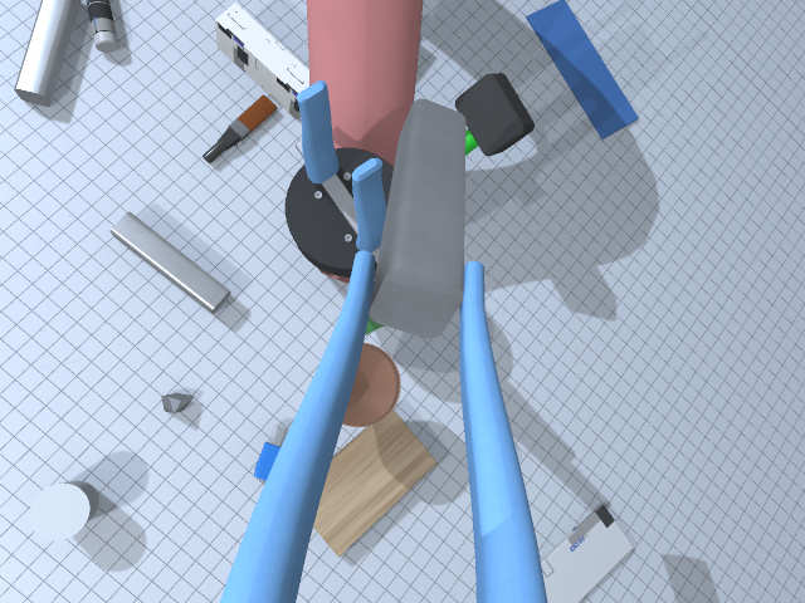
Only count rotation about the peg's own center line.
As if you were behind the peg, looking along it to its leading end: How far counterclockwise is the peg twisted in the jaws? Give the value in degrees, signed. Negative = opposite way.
-17.1
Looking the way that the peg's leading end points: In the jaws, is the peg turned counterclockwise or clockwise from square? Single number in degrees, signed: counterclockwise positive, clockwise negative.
-17.1
